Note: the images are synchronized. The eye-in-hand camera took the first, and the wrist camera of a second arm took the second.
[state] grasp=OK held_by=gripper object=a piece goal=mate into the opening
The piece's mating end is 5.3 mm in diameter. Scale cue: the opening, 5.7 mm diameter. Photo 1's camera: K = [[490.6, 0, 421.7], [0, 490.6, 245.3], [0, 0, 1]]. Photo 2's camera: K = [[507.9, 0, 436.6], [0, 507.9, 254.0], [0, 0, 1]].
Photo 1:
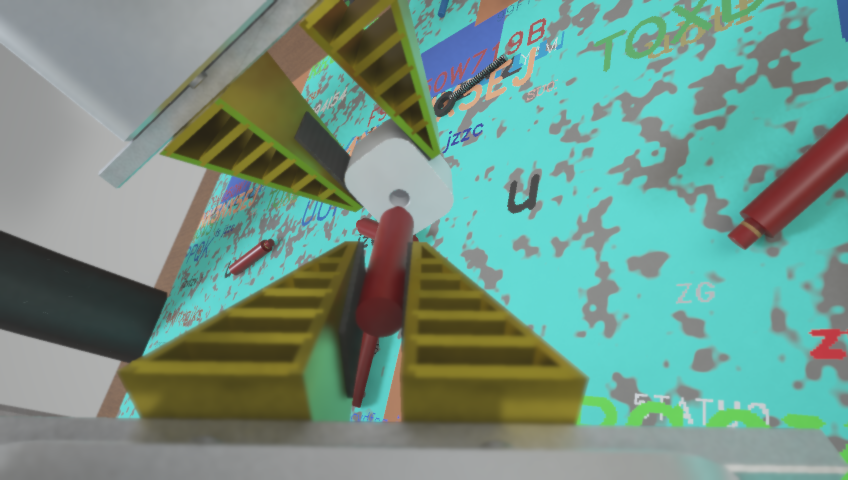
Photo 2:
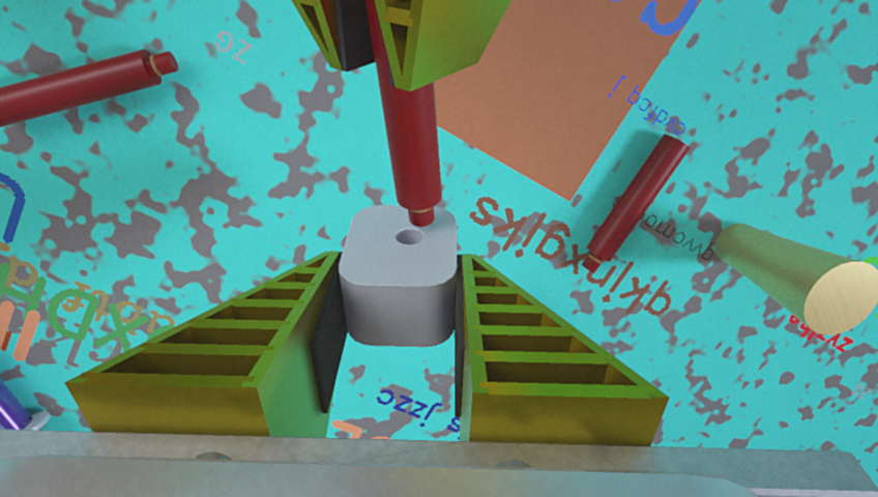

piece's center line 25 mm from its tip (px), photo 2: (409, 107)
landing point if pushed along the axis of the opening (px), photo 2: (422, 228)
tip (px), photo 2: (421, 219)
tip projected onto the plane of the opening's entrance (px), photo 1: (398, 210)
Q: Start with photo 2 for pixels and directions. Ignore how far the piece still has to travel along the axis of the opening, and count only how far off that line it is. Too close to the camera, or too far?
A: Too far.
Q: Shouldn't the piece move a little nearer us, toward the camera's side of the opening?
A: Yes
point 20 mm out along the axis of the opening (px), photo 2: (407, 145)
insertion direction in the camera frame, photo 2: [-0.01, 0.80, 0.60]
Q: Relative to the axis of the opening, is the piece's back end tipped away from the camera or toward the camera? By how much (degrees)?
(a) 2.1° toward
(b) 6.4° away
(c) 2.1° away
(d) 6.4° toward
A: d
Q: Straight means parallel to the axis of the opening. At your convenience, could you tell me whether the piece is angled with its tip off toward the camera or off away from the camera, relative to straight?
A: Away
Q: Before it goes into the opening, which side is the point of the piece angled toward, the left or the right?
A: It's angled toward the right.
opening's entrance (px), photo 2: (409, 235)
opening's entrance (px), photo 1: (399, 199)
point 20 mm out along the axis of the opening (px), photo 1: (395, 239)
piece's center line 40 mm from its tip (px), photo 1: (384, 292)
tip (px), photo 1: (398, 214)
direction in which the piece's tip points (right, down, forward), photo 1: [0.03, -0.45, 0.89]
